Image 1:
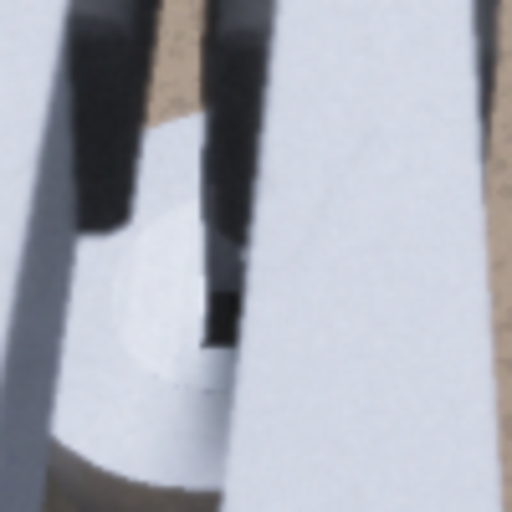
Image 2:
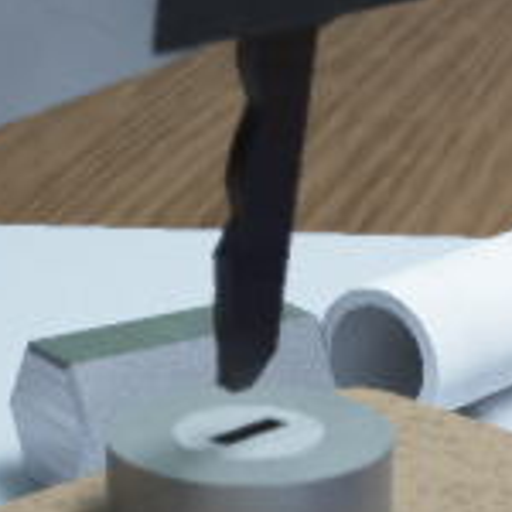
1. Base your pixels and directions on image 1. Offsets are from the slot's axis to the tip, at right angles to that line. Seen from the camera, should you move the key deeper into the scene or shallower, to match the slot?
Deeper
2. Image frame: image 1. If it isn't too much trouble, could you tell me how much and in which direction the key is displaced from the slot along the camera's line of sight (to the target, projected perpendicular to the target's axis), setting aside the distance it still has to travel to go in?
3 mm toward the camera
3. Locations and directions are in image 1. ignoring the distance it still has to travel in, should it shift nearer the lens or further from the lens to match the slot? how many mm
further from the lens, 3 mm
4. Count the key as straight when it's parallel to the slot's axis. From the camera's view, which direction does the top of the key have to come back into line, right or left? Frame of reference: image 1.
Left
